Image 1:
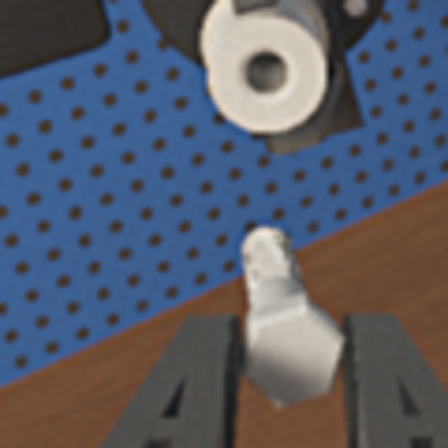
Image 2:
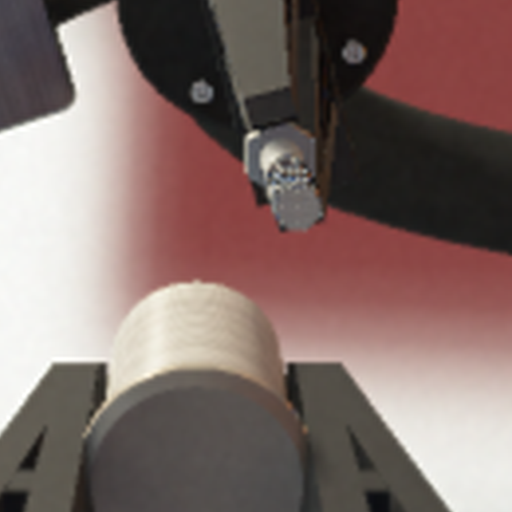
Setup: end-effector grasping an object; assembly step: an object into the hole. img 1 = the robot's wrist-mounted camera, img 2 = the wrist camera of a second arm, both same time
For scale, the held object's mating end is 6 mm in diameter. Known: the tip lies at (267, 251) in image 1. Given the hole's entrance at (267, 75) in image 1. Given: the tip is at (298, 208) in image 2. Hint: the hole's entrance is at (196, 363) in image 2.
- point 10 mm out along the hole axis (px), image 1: (268, 90)
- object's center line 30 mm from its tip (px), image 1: (289, 342)
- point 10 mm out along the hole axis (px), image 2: (196, 325)
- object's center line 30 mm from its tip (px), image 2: (281, 159)
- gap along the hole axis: 39 mm
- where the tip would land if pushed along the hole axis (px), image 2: (323, 325)
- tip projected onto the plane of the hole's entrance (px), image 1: (264, 161)
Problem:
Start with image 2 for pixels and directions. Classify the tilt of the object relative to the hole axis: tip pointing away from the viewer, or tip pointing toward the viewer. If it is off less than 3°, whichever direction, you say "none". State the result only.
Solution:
toward
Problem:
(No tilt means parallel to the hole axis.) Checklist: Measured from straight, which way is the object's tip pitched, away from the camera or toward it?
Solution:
The tip is pitched 3.6° toward the camera.
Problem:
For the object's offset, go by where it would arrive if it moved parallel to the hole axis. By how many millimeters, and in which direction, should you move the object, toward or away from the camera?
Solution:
3 mm away from the camera
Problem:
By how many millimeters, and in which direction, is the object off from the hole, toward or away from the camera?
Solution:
3 mm toward the camera
